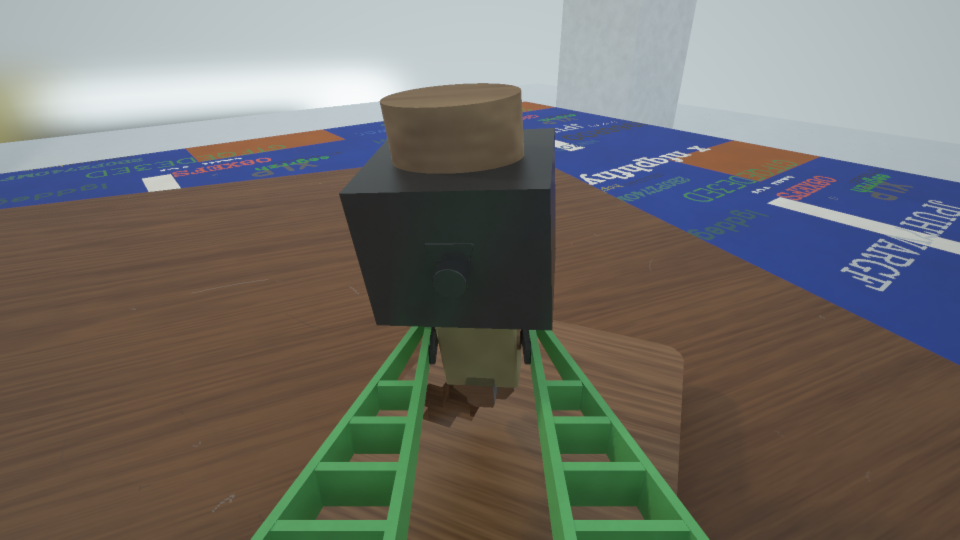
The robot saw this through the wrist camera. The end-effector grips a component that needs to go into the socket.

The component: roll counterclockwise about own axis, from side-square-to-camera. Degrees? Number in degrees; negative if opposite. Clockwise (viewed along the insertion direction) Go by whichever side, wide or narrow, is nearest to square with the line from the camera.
-13.7
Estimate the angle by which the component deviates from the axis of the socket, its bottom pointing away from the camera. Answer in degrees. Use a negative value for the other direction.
5.7
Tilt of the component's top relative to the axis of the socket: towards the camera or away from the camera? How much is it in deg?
towards, 5.7°
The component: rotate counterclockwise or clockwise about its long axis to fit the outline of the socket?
clockwise
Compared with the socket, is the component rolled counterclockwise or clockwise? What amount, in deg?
counterclockwise, 13.3°
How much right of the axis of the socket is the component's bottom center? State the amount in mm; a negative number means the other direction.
11.0
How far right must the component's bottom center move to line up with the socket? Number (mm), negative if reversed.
-11.0
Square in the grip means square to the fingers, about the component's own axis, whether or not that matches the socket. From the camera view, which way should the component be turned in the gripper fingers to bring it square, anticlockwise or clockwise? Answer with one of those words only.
anticlockwise
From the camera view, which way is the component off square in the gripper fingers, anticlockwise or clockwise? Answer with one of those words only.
clockwise
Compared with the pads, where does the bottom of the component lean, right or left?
right
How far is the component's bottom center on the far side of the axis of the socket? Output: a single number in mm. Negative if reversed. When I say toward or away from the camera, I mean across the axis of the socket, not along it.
-6.7
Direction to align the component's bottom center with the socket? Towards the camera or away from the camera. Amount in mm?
away, 6.7 mm
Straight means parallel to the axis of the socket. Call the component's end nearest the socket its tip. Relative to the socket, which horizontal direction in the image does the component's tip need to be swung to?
Left
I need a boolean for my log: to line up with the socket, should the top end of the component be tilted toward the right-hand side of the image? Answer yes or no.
yes
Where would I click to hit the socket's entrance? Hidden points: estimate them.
(449, 401)
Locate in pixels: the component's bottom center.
(487, 391)
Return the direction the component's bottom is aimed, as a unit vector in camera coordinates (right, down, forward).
[0.10, 0.82, 0.56]
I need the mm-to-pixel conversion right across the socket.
3.4
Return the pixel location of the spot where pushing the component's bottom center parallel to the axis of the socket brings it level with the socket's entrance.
(487, 417)
